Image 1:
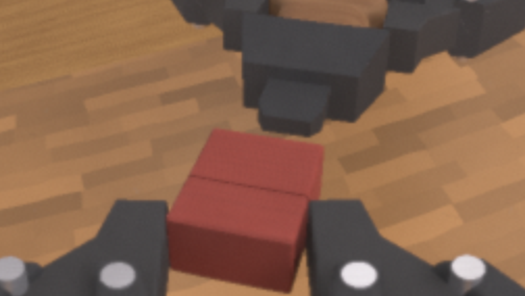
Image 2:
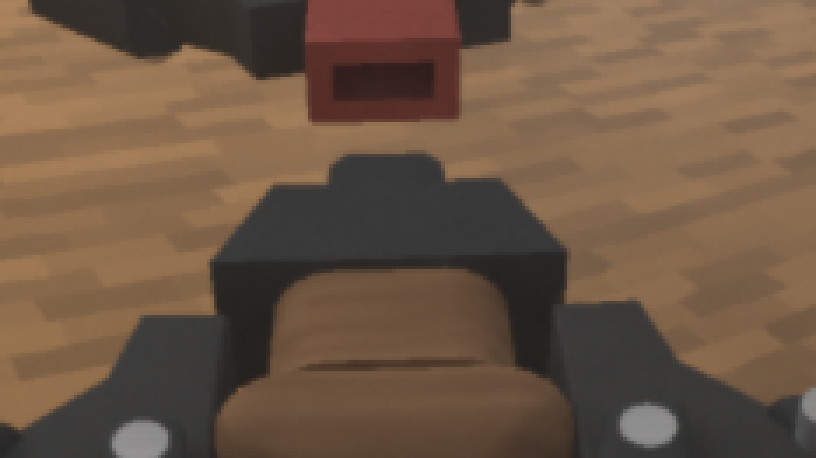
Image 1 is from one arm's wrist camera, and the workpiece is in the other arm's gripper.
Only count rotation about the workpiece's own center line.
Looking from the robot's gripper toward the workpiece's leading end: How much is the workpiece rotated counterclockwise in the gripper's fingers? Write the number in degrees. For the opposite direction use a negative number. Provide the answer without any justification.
0
